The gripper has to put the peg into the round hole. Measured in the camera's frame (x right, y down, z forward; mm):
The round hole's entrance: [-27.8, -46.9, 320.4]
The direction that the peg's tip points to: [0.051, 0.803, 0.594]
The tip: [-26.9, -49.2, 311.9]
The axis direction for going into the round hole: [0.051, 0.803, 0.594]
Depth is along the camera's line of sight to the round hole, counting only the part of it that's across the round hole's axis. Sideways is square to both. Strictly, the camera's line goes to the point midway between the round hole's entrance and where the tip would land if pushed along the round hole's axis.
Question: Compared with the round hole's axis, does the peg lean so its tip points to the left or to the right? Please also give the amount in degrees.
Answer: 0°

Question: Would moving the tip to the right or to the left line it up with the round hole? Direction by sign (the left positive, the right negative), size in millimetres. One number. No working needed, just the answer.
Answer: +0.6

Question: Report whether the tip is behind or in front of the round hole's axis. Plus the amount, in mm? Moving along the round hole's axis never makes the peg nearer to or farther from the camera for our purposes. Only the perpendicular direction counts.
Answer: in front, 5.5 mm
